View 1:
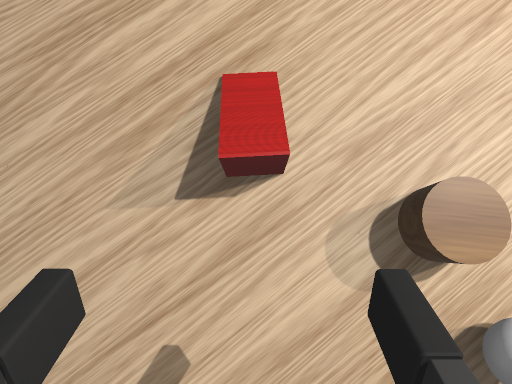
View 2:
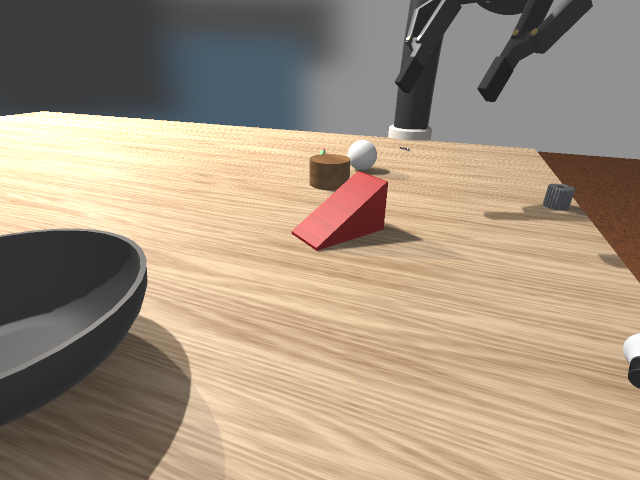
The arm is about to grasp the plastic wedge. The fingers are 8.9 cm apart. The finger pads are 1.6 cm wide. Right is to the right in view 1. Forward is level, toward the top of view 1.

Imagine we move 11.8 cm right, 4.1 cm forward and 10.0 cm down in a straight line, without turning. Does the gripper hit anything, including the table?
Yes.
